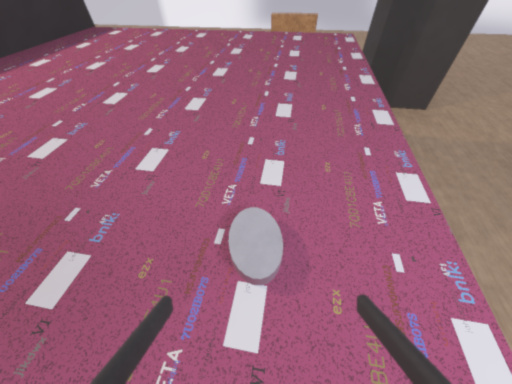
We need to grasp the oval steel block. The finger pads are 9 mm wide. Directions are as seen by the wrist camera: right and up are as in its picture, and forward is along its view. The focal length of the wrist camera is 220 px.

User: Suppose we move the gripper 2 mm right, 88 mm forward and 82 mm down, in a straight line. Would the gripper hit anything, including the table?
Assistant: Yes

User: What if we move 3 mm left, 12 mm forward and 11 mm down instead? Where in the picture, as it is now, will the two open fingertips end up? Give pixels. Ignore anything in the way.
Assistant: (176, 313) and (337, 312)

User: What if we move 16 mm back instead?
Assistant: (158, 325) and (374, 324)
